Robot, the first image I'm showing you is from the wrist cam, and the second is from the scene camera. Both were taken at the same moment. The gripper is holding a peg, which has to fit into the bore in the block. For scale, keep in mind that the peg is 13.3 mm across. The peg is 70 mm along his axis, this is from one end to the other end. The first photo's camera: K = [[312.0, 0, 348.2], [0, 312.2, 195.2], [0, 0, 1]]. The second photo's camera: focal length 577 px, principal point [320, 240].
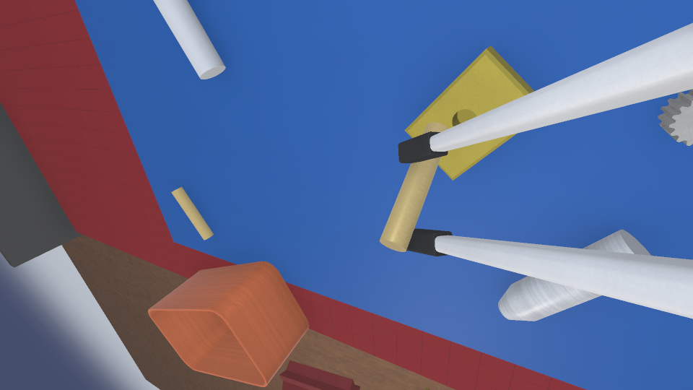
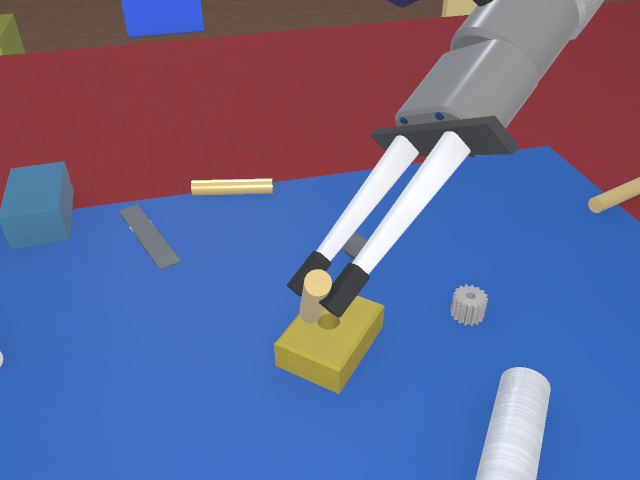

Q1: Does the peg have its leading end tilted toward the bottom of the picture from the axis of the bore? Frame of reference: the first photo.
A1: No
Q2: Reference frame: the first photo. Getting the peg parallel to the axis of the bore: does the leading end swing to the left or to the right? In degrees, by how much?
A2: 1° left
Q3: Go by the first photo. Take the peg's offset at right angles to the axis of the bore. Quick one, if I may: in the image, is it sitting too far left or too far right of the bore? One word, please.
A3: left
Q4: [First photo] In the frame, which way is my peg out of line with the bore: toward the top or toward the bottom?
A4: bottom
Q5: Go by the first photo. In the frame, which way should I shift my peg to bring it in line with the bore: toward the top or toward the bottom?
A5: top
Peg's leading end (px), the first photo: [437, 130]
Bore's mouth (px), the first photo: [464, 121]
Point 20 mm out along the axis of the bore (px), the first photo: [457, 131]
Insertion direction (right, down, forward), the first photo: [0.46, -0.44, 0.77]
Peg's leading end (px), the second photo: [310, 311]
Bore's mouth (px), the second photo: [328, 321]
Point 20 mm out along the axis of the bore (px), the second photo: [328, 297]
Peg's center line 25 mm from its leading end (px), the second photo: [312, 302]
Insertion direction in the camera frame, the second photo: [0.01, 0.80, 0.60]
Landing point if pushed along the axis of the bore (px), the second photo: [310, 327]
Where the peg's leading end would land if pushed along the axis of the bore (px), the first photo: [443, 124]
